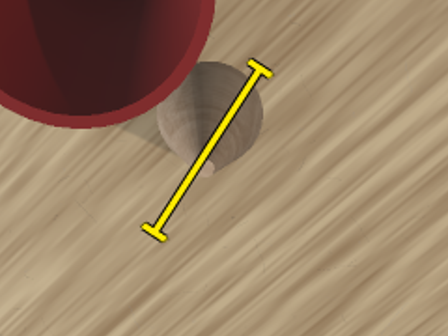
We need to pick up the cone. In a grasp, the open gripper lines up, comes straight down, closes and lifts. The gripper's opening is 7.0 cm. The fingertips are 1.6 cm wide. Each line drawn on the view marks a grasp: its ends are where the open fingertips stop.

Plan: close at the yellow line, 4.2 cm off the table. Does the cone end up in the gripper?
Yes.
